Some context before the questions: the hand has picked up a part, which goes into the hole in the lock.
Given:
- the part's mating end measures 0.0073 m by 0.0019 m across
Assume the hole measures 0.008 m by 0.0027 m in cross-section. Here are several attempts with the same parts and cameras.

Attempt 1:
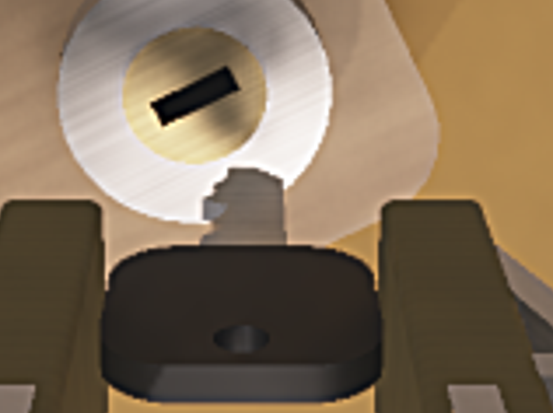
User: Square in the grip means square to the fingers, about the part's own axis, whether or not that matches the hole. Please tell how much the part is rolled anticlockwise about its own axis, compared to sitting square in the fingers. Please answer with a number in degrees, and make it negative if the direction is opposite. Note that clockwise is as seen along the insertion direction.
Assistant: 0
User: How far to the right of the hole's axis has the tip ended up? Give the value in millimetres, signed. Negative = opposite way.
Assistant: +3.2
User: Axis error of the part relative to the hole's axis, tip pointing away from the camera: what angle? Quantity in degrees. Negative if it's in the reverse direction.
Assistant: +1
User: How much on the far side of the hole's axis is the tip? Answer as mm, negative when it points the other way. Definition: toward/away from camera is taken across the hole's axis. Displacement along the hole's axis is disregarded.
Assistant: +6.4
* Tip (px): [241, 175]
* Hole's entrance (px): [194, 96]
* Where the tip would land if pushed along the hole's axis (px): [238, 157]
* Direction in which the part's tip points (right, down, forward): [0.00, -0.33, 0.94]
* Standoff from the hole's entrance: 4.7 mm

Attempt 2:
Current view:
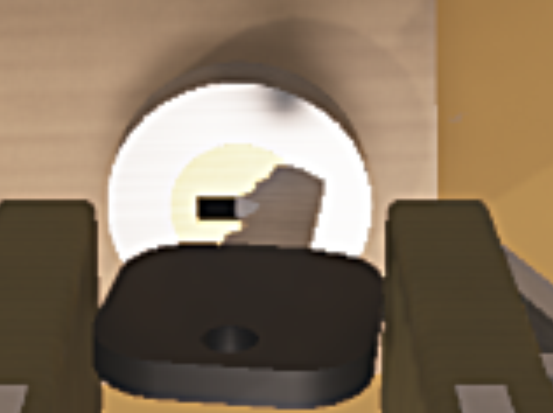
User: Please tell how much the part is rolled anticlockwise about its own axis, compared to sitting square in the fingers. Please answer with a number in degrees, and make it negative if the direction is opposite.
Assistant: 0
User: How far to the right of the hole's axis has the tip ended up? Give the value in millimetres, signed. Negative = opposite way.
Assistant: +4.4
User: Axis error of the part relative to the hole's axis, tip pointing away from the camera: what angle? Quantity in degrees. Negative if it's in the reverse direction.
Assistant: -1
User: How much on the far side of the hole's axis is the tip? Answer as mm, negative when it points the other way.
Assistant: -6.2
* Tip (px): [287, 174]
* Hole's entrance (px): [238, 208]
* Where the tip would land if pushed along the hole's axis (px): [287, 149]
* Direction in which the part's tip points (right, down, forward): [0.14, -0.33, 0.93]
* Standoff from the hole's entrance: 6.6 mm

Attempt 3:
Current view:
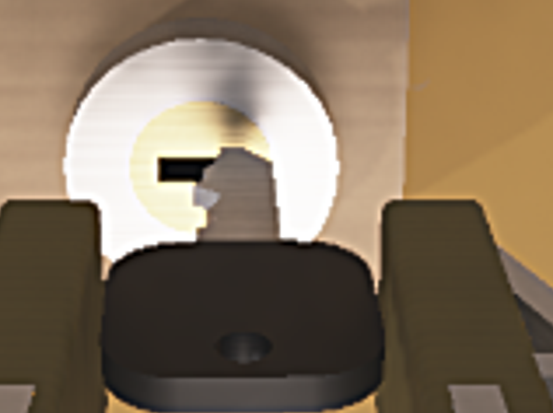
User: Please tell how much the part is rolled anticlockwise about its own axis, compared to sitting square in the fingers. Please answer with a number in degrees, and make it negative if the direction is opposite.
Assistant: 0
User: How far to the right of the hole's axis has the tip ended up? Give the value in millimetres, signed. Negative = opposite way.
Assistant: +2.7
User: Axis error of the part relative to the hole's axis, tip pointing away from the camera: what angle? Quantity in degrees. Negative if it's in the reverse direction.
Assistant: -3
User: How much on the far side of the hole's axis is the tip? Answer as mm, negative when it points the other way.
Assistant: -2.4
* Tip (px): [231, 157]
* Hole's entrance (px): [201, 169]
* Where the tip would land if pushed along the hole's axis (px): [231, 145]
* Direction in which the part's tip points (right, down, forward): [-0.03, -0.39, 0.92]
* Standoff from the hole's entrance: 2.9 mm

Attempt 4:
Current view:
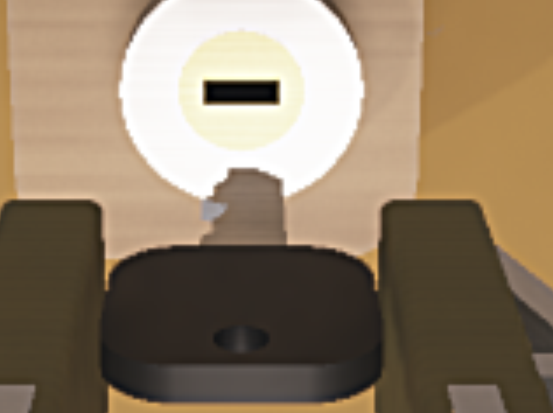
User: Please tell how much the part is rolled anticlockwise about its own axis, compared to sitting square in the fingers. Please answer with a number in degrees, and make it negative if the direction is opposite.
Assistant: 0
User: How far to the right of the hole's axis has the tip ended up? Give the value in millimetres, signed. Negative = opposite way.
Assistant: 0.0
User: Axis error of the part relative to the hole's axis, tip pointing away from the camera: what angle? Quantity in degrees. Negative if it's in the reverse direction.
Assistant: 0
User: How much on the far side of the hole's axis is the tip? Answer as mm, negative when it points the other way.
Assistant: 0.0
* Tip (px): [241, 175]
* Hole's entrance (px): [241, 91]
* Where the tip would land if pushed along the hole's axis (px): [241, 91]
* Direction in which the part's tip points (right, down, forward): [0.00, -0.33, 0.94]
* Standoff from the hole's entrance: 23.8 mm
